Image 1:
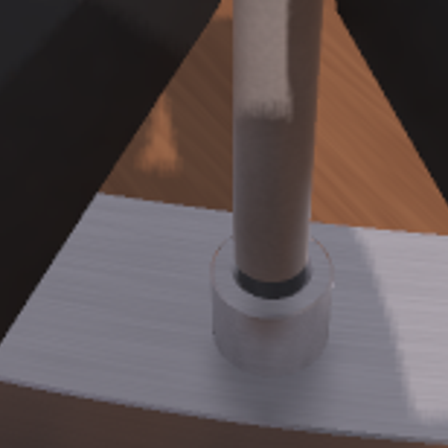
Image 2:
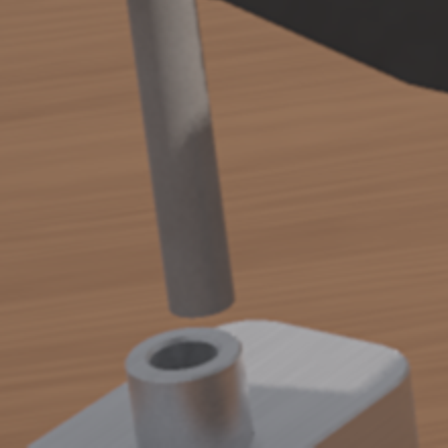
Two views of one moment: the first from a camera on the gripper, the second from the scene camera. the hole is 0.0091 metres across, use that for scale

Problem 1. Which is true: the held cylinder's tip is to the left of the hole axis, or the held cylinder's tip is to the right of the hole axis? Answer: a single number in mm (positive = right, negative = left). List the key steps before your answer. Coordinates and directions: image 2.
Leading end at (202, 303), hole at (183, 352)
Gap along the axis ≈ 8.0 mm
Pushed straight in, it lands at (209, 357)
Its miss has a component of 25.0 px right
Scale that way ≈ 7.59 px/mm
Offset = 25.0 / 7.59 = 3.3 mm
Answer: 3.3
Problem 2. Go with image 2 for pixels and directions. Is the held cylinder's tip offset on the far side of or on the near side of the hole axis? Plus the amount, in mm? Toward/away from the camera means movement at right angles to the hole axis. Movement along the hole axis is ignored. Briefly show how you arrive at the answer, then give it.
Image 2: leading end at (202, 303), hole at (183, 352)
Image 1: leading end at (271, 253), hole at (271, 268)
Let g be the gap along the axis, d the offset away from image 2's camera, and s the offset to the right in image 2
s ≈ 3.3 mm
In image 2 it looks 6.1 mm out along the axis: 0.9 g + 0.43 d = 6.1
In image 1 it looks -0.2 mm across the axis (right is positive): 0.8 d + 0.59 s = -0.2
Solving: g = 8.1 mm, d = -2.7 mm
Answer: near side, 2.7 mm
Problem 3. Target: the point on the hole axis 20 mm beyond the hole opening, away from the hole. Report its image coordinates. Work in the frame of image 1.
(274, 159)
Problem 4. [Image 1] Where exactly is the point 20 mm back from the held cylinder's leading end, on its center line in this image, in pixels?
(273, 133)
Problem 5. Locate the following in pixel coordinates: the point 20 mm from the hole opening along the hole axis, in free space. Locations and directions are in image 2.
(164, 217)
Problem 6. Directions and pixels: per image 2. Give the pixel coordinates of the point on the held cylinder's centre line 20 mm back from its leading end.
(183, 165)
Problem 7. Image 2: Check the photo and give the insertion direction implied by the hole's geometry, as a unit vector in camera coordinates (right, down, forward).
[0.07, 0.95, 0.30]
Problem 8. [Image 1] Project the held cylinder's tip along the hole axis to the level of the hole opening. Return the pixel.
(270, 294)
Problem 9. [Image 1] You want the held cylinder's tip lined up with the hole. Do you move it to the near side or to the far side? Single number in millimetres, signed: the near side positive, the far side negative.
-4.2
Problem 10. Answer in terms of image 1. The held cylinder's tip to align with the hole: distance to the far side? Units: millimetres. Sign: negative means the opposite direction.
4.2
